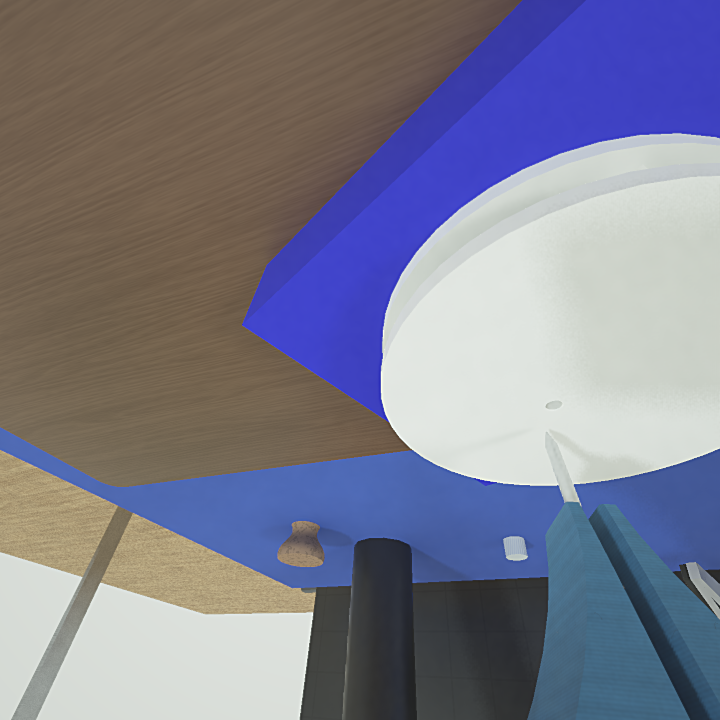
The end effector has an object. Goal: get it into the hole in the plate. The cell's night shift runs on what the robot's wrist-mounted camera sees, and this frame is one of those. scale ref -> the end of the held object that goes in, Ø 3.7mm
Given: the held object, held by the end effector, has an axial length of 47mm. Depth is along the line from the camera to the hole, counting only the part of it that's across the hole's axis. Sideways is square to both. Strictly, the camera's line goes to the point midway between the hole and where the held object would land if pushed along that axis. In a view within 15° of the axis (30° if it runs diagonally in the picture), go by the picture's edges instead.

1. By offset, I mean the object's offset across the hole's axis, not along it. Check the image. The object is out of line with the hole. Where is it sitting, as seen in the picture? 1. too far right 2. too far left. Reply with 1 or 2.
2
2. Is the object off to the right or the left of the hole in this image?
The left
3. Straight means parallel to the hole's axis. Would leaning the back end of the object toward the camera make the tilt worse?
Yes
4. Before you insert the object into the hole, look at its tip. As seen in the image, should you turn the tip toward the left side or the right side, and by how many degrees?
The right side, 3 degrees
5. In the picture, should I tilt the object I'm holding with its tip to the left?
No
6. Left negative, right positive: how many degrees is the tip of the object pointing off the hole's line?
-3°
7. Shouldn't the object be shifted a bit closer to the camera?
Yes
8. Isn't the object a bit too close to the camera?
No
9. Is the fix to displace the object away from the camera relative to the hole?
No
